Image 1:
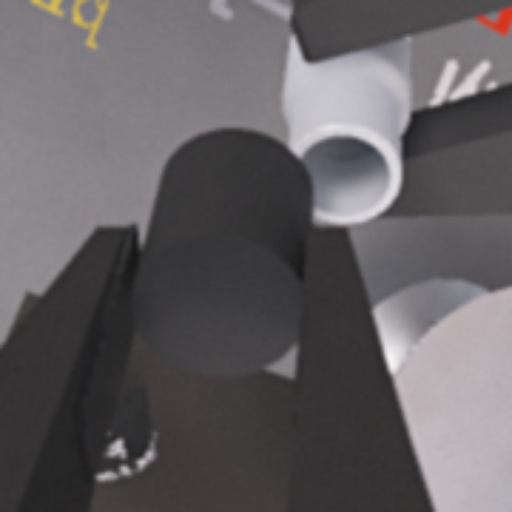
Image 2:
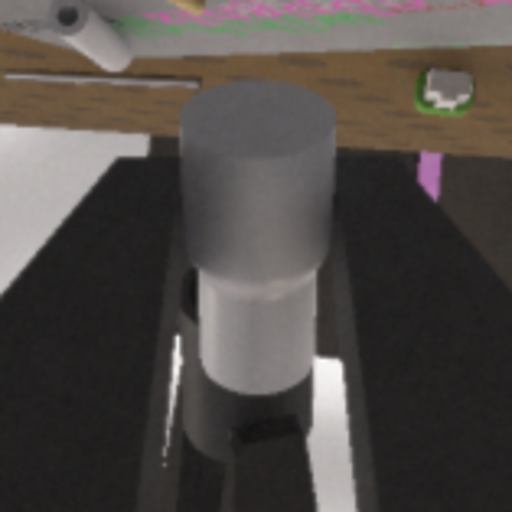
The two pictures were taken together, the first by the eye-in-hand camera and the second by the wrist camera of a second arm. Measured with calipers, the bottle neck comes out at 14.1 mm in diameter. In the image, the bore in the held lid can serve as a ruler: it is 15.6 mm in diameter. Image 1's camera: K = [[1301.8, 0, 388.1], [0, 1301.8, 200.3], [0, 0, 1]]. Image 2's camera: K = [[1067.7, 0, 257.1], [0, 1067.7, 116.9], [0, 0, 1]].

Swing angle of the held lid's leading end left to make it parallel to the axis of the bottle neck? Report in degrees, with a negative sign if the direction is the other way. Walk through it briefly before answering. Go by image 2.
Leading end at (247, 290)
20 mm back along its center line: (248, 400)
If it were straight, that would be at (247, 399)
The difference has a component of 0.5 px right
At about 6.91 px/mm, that's 0.5 / 6.91 = 0.1 mm
Its tail end leans asin(0.1 / 20) = 0° that way
=> 0
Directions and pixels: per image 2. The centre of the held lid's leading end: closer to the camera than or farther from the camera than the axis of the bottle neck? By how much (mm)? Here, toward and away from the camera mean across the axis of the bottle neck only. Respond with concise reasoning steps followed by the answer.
Image 2: leading end at (247, 290), bottle neck at (257, 355)
Image 1: leading end at (237, 194), bottle neck at (343, 176)
Let g be the gap along the axis, d the offset away from image 2's camera, and s the offset to the right in image 2
s ≈ -1.3 mm
In image 2 it looks -8.7 mm out along the axis: 0.74 g - 0.67 d = -8.7
In image 1 it looks -12.9 mm across the axis (right is positive): -0.94 d + 0.34 s = -12.9
Solving: g = 0.2 mm, d = 13.3 mm
=> Farther, 13.3 mm
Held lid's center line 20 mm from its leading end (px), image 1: (221, 291)
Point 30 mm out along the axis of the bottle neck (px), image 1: (335, 328)
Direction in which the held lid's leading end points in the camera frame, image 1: [-0.01, -0.53, 0.85]
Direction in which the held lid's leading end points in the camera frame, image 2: [0.00, -0.87, -0.48]
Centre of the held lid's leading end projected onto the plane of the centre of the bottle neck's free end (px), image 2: (247, 288)
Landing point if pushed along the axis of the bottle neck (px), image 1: (237, 193)
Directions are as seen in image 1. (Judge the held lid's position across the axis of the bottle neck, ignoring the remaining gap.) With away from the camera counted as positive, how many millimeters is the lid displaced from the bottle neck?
4.2 mm
